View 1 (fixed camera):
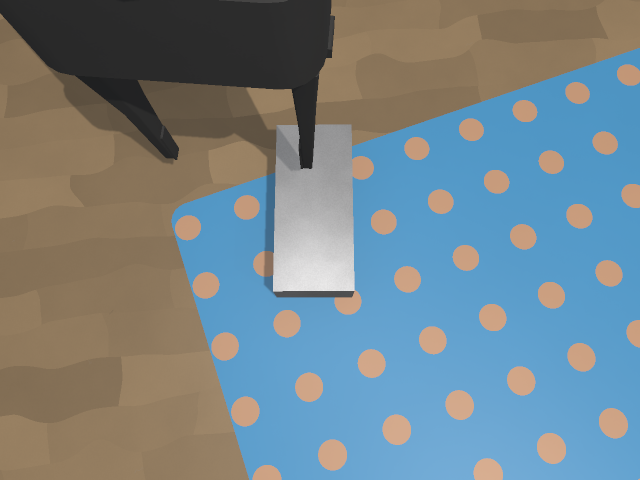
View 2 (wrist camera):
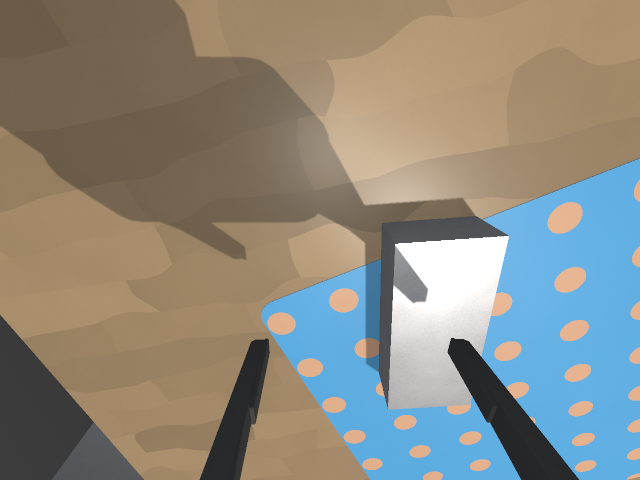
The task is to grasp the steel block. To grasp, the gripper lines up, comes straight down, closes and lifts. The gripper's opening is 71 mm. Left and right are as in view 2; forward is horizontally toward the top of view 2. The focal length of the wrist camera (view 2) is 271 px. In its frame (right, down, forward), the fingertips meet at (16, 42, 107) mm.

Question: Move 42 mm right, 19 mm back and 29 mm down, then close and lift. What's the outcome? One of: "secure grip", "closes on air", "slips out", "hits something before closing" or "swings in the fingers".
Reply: secure grip

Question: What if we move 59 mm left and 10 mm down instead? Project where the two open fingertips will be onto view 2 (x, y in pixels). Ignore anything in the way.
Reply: (132, 329) and (300, 328)

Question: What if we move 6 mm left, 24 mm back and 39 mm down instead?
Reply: (272, 324) and (398, 324)
